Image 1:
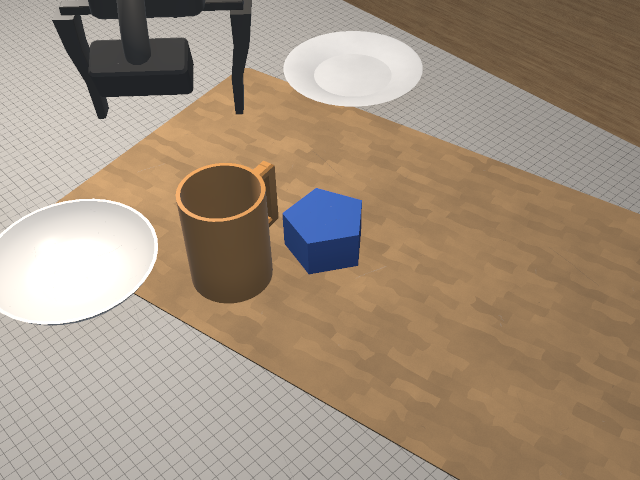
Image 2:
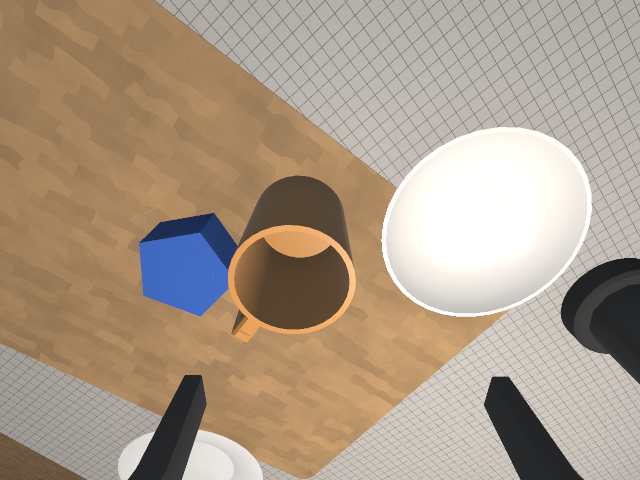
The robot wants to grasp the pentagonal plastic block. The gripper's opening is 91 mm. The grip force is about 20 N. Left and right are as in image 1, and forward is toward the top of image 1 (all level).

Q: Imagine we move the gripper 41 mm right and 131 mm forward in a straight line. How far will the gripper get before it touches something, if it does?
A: All the way
